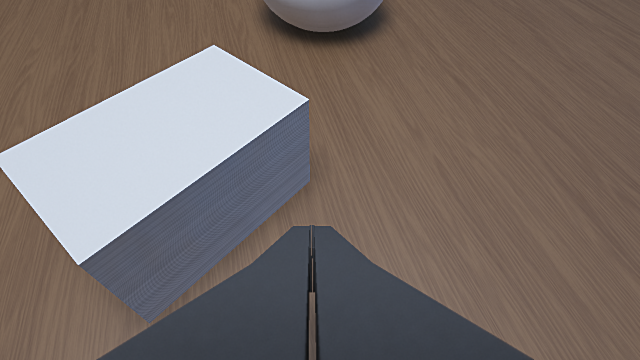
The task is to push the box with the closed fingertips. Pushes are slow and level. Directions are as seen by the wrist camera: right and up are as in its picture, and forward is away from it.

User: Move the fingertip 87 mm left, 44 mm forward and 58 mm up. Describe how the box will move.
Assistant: It slides along with almost no turn.

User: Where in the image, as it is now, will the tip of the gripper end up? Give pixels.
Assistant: [150, 121]

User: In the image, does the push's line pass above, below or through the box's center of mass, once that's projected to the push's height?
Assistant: Through it

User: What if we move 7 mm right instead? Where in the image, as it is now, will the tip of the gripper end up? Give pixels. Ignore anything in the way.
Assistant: [327, 245]

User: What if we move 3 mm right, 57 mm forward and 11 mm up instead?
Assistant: [319, 206]
